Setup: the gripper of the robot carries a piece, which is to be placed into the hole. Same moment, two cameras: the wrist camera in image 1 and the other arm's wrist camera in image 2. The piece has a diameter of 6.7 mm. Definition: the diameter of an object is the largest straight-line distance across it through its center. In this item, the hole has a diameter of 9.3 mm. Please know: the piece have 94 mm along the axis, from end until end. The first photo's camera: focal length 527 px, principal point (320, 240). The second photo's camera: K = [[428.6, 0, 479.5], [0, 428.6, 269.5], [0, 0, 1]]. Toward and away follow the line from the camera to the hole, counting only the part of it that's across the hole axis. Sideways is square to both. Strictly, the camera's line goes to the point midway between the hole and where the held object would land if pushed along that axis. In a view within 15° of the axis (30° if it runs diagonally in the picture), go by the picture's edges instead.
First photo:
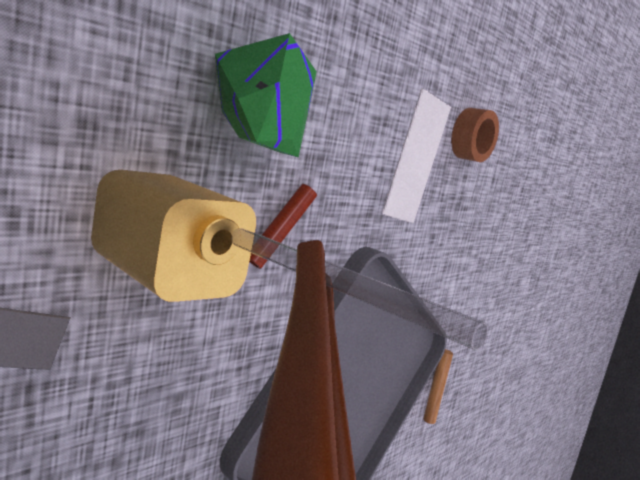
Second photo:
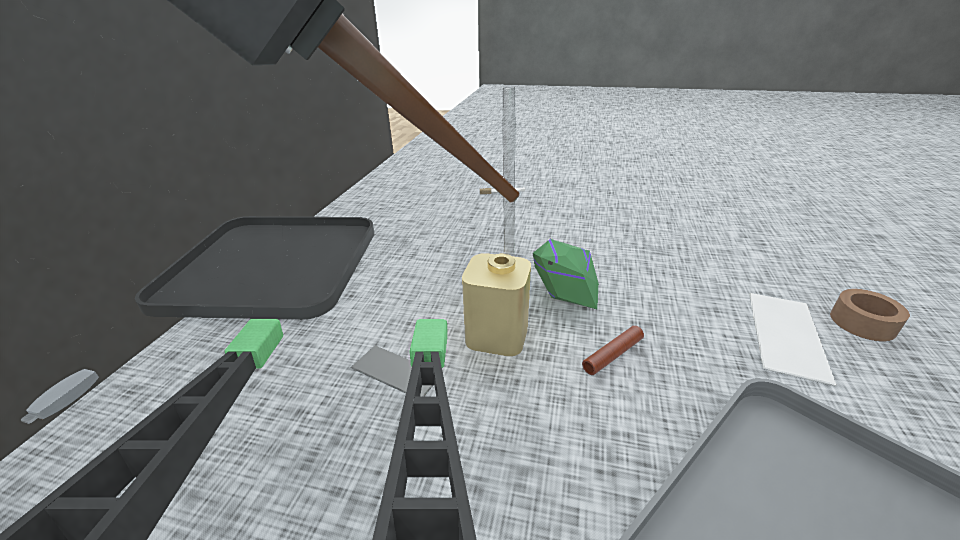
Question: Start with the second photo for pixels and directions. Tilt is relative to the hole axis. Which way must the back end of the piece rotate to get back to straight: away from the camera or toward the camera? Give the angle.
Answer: Toward the camera, 2°
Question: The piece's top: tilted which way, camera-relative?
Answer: Away from the camera.
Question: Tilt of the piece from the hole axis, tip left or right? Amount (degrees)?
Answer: 1 degree right
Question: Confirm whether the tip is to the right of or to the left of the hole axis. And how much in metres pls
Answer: 0.005 m right
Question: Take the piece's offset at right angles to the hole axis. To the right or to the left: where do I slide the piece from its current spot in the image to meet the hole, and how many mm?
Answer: To the left, 5 mm
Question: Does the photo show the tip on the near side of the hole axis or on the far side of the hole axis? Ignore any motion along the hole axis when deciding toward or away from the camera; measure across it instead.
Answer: Far side
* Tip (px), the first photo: (239, 237)
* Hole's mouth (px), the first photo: (221, 242)
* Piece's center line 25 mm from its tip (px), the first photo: (284, 255)
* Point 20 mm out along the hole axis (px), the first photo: (256, 259)
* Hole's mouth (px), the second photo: (501, 260)
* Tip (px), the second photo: (509, 253)
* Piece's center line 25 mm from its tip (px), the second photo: (509, 215)
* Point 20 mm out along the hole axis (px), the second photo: (501, 231)
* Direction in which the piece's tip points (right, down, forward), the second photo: [0.03, 0.86, 0.50]
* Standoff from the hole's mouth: 0.004 m
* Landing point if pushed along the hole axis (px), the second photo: (508, 258)
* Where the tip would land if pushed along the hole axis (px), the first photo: (232, 234)
